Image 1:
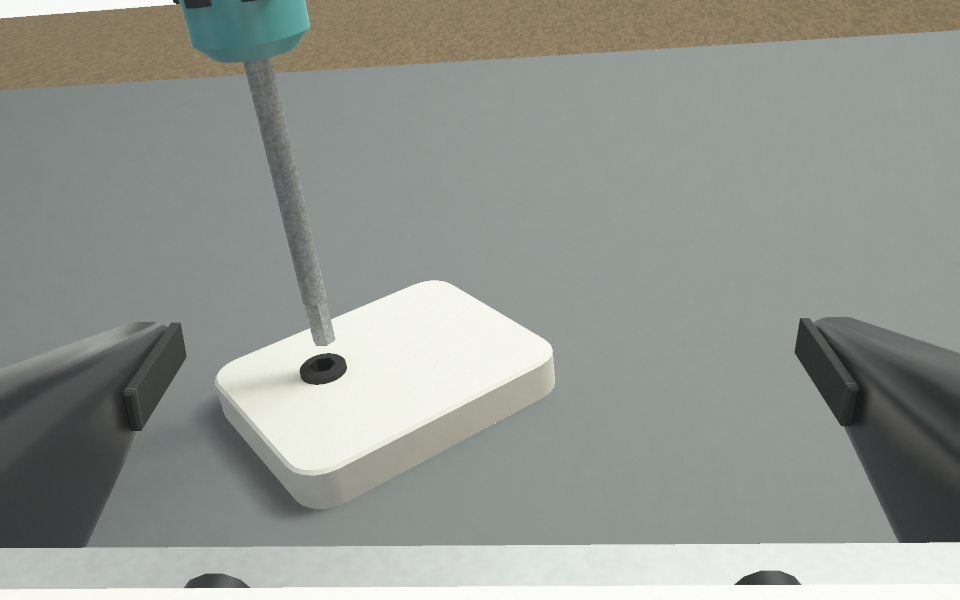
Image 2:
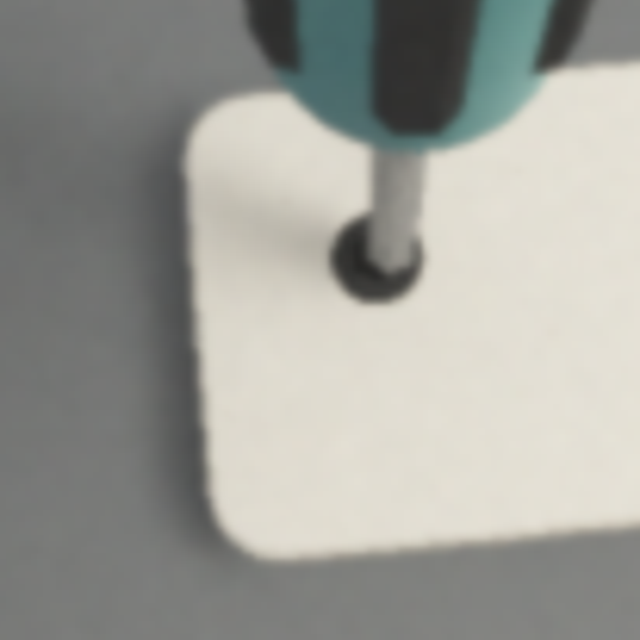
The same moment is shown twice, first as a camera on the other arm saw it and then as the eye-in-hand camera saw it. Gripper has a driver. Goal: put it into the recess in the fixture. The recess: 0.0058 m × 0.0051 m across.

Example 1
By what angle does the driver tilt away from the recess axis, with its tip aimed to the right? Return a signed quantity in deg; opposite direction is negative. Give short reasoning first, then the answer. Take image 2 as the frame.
Tip at [392, 250]
50 mm back along its center line: [406, 78]
If it were straight, that would be at [408, 94]
The difference has a component of 2.9 px to the left
At about 13.26 px/mm, that's 2.9 / 13.26 = 0.2 mm
Its tail end leans asin(0.2 / 50) = 0° that way
Answer: 0
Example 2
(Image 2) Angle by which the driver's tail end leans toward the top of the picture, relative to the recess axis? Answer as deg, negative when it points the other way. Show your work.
Tip at [392, 250]
50 mm back along its center line: [406, 78]
If it were straight, that would be at [408, 94]
The difference has a component of 16.3 px toward the top of the picture
At about 12.56 px/mm, that's 16.3 / 12.56 = 1.3 mm
Its tail end leans asin(1.3 / 50) = 1° that way, so its tip points toward the bottom of the picture
Answer: 1
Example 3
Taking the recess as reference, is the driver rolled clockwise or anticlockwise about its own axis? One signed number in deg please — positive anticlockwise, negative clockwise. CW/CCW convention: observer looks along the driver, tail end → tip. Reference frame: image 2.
-13
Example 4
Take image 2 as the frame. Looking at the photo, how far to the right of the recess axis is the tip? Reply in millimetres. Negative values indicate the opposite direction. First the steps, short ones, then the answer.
Tip at [392, 250], recess at [377, 255]
Gap along the axis ≈ 5.7 mm
Pushed straight in, it lands at [390, 262]
Its miss has a component of 13.6 px to the right
Scale that way ≈ 9.52 px/mm
Offset = 13.6 / 9.52 = 1.4 mm
Answer: 1.4
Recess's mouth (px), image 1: [322, 364]
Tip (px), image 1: [324, 341]
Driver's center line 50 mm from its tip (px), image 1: [269, 110]
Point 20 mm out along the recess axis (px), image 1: [303, 282]
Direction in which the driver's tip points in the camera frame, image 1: [0.12, 0.87, 0.47]
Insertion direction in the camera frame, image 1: [0.10, 0.87, 0.49]
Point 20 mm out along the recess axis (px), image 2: [380, 206]
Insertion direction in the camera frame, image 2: [-0.07, 0.30, 0.95]
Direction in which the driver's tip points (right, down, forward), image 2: [-0.06, 0.33, 0.94]
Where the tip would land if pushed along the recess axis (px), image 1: [329, 364]
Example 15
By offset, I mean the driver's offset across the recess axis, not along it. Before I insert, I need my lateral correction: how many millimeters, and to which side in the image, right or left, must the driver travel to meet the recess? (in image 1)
1.6 mm, left
